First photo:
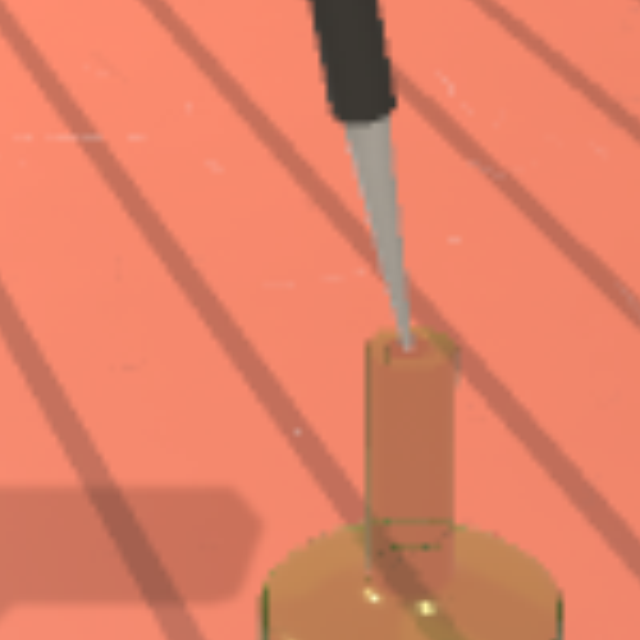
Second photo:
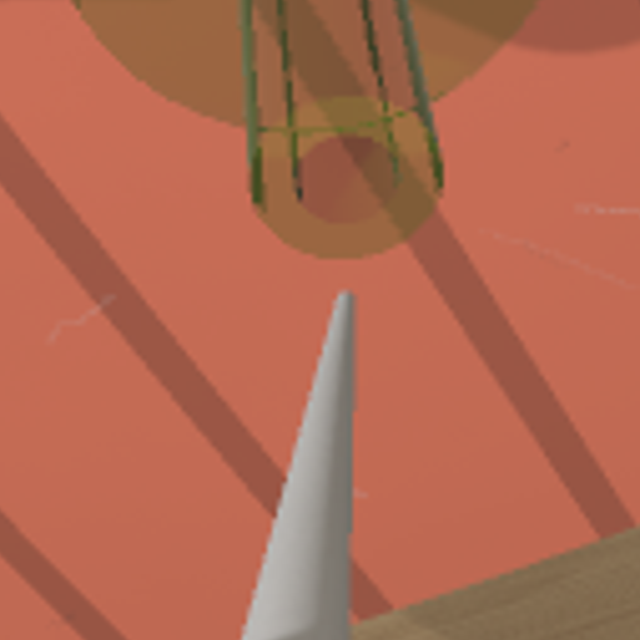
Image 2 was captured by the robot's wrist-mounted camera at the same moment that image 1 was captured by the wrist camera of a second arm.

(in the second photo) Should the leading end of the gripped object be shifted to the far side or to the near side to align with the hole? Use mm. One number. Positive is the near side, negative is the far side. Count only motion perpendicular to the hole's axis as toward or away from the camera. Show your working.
The second photo: tip at [346, 298], hole at [346, 180]
The first photo: tip at [408, 348], hole at [410, 347]
Let g be the gap along the axis, d the offset away from the second photo's camera, and s the offset to the right in the second photo
s ≈ -1.1 mm
In the second photo it looks 8.4 mm out along the axis: 0.55 g + 0.83 d + 0.01 s = 8.4
In the first photo it looks -0.1 mm out along the axis: 0.89 g - 0.46 d + 0.05 s = -0.1
Solving: g = 3.9 mm, d = 7.6 mm
Answer: 7.6
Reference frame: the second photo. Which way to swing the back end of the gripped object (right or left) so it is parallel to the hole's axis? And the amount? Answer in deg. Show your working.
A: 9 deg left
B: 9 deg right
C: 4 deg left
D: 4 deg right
Tip at [346, 298]
30 mm back along its center line: [302, 601]
If it were straight, that would be at [384, 597]
The difference has a component of 82.2 px left
At about 16.79 px/mm, that's 82.2 / 16.79 = 4.9 mm
Its back end leans asin(4.9 / 30) = 9° that way, so its tip points right
Answer: B
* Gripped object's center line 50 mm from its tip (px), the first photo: [350, 35]
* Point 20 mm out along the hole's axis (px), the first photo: [410, 226]
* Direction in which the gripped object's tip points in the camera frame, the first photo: [0.18, 0.94, 0.29]
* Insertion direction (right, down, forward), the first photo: [0.01, 0.96, 0.29]
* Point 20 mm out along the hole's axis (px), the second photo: [370, 354]
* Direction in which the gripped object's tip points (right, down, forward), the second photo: [0.08, -0.45, 0.89]
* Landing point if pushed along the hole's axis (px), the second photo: [342, 267]
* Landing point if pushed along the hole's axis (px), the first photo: [408, 371]
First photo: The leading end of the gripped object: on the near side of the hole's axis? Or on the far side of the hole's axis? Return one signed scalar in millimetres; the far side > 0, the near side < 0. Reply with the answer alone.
-7.6
